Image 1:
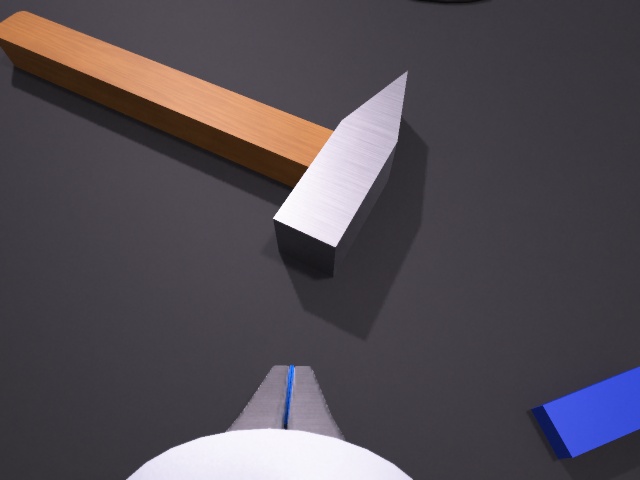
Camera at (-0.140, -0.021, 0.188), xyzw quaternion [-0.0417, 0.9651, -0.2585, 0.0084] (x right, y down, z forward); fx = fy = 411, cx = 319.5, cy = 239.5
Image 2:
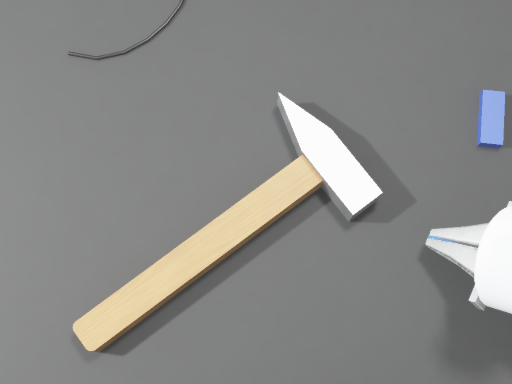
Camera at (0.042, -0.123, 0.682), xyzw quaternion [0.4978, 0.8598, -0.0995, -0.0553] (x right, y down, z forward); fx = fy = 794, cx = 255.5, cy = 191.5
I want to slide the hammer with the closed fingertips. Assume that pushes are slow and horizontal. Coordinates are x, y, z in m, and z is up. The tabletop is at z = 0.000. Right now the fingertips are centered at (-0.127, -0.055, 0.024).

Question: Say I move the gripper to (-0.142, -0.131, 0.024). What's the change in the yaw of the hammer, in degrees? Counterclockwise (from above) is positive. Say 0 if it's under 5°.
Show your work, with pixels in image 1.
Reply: The push goes from (292, 372) to (343, 213).
In image 1, it goes mostly up.
The center of mass is at (324, 166). Projected to the push's height, it's at (324, 155).
The push's line passes right of the center of mass.
Pushing up, right of the center of mass, turns it counterclockwise.
Answer: 7
